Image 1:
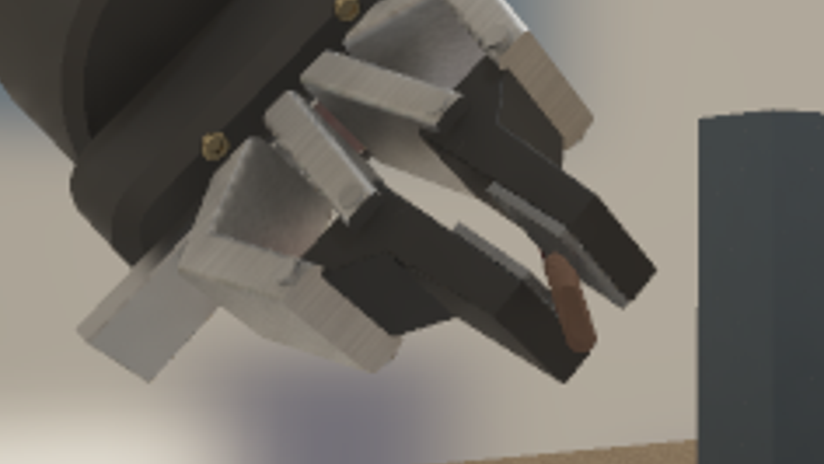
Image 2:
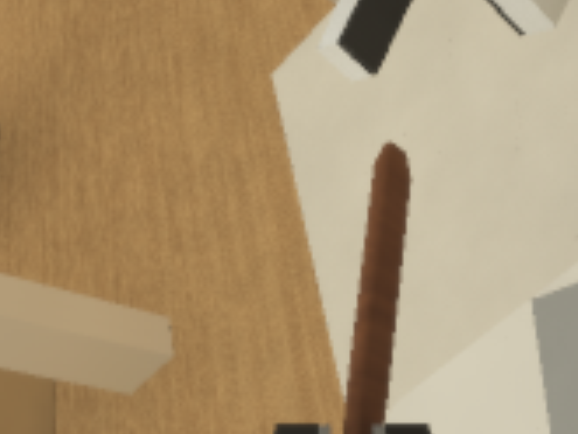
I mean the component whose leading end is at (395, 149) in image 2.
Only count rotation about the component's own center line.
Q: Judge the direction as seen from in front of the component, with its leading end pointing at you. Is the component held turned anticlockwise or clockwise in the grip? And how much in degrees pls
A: 32° clockwise

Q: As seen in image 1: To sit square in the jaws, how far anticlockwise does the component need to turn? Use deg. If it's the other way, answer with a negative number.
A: 32

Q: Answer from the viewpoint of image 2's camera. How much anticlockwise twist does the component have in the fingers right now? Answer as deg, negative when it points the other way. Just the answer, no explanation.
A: 32

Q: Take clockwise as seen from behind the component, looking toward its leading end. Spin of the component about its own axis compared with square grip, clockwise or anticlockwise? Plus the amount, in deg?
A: 32° anticlockwise

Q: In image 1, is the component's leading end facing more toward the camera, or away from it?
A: toward
